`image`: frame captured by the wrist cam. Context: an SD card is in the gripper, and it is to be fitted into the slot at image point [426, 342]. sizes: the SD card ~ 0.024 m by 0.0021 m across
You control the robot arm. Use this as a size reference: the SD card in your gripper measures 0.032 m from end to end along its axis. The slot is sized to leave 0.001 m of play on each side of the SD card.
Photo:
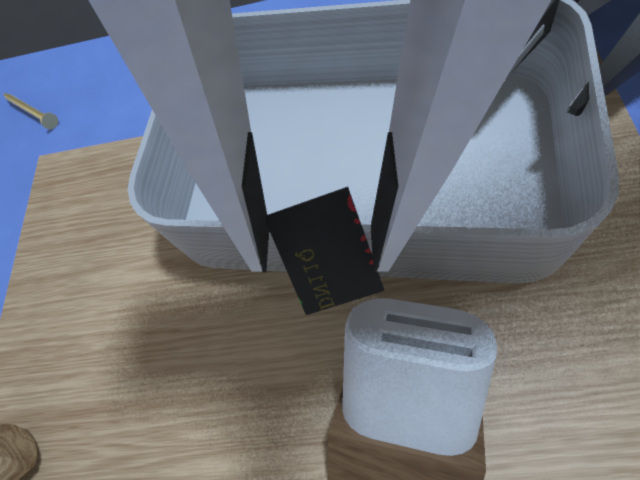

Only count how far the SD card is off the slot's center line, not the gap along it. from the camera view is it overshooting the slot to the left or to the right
to the left

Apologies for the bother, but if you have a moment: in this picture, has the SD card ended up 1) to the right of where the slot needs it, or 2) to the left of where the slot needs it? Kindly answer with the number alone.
2

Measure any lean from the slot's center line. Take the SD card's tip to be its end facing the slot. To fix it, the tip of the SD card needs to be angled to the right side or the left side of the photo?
It needs to be angled to the left side.

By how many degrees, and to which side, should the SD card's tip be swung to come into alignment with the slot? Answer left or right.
21 degrees, left

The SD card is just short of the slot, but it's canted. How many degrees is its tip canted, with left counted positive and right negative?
-21°

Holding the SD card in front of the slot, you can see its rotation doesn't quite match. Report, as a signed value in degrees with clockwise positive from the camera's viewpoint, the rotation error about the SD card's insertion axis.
-16 degrees

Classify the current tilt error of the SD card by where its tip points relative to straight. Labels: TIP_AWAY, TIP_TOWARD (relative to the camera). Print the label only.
TIP_TOWARD

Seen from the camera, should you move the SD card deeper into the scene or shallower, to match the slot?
Shallower

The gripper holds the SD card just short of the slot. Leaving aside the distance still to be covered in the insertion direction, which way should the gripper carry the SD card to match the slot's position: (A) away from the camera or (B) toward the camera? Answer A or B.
B
